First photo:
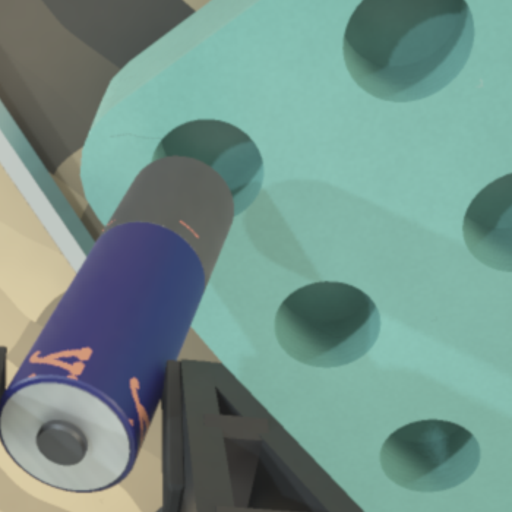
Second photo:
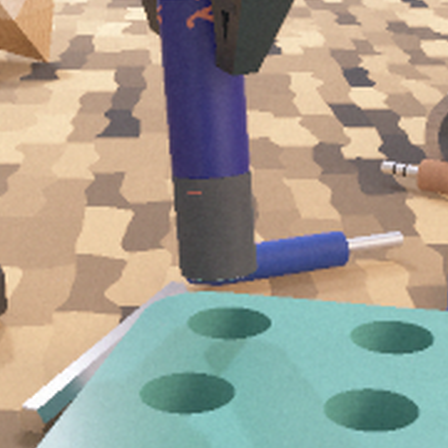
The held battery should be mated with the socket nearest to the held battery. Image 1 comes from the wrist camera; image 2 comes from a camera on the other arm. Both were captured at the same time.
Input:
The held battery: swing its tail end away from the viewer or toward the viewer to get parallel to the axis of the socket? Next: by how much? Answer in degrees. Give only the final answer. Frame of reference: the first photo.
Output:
0.0°
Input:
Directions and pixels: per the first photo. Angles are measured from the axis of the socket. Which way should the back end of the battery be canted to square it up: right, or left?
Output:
It should be canted right.
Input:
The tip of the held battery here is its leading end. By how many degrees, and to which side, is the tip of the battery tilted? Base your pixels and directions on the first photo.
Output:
7.5° to the right
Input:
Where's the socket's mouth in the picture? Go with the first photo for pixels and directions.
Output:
x=206, y=172
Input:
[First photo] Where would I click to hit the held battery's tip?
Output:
x=181, y=205
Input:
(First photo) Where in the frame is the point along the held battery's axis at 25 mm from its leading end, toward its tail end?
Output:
x=132, y=302
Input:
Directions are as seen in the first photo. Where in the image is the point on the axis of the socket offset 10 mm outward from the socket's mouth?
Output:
x=200, y=206
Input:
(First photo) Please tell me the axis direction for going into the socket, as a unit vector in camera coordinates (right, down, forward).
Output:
[0.16, -0.60, 0.78]
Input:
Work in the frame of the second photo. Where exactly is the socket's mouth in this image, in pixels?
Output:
x=229, y=322
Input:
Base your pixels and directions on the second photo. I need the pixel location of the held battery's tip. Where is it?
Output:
x=219, y=272
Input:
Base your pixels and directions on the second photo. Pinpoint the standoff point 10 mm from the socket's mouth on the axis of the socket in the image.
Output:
x=229, y=272
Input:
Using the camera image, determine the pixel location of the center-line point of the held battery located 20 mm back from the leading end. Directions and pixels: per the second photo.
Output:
x=210, y=165
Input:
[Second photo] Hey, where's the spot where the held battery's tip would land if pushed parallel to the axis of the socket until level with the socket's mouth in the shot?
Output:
x=219, y=318
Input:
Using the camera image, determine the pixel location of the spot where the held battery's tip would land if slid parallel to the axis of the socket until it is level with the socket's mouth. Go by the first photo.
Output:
x=187, y=173
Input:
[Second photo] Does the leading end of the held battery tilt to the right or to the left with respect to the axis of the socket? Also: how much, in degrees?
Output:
Right, 3.9°
